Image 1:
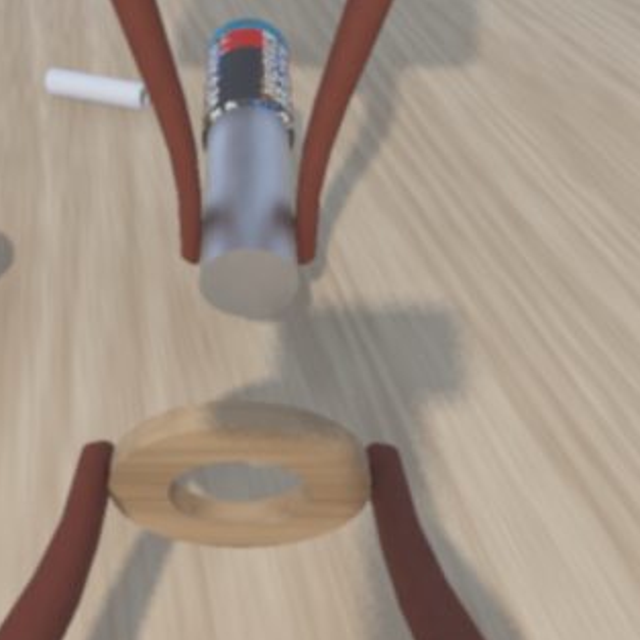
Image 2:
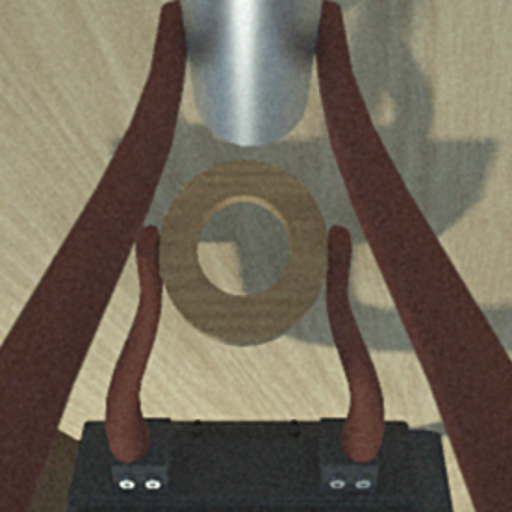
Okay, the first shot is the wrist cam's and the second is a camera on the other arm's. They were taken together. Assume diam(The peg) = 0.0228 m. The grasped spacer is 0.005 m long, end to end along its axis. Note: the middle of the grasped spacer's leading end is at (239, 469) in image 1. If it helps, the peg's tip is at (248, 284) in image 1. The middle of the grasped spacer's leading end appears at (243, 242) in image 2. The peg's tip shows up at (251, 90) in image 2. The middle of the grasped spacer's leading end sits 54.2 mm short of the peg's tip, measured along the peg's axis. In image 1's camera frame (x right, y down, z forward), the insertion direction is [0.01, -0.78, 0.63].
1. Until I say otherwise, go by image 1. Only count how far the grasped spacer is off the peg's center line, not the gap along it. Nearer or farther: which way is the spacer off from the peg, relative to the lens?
Nearer

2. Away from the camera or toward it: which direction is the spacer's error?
Toward the camera.

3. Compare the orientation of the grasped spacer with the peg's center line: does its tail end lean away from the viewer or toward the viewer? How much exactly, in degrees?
0 degrees

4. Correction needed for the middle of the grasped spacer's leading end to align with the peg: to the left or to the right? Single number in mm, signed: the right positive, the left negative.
+1.7

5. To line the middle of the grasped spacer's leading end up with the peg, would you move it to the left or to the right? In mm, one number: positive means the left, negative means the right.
-1.7

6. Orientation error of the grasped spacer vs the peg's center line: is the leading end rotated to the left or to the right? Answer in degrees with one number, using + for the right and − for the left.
0
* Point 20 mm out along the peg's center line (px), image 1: (248, 354)
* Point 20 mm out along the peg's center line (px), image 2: (251, 134)
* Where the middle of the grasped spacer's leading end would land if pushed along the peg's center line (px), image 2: (241, 151)
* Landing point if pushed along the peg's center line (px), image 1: (240, 244)
